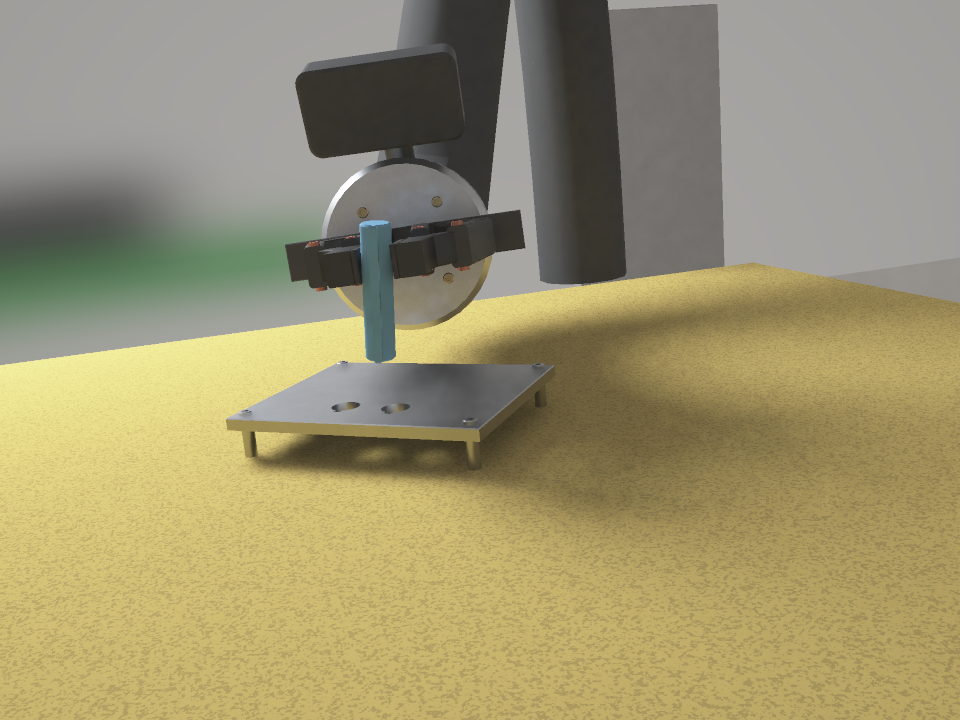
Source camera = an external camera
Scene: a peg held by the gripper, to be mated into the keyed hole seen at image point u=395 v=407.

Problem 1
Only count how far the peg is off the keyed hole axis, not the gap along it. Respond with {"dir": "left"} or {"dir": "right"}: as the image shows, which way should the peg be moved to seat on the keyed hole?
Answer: {"dir": "right"}

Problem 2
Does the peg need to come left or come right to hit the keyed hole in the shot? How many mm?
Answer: Right, 3.4 mm

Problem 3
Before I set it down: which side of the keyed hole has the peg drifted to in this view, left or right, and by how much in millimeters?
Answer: Left, 3.4 millimeters

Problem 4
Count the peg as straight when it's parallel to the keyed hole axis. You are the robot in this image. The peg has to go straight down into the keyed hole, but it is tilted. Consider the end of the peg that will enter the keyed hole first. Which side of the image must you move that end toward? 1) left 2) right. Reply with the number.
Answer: 2

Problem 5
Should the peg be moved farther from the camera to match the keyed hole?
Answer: Yes

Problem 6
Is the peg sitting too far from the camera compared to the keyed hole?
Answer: No

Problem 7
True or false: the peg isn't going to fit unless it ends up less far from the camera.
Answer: False

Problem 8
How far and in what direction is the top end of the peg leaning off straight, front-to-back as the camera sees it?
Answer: 5° toward the camera

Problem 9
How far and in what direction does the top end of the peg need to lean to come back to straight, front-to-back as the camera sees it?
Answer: 5° away from the camera

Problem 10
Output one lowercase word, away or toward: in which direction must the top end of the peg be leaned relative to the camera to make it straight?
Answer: away
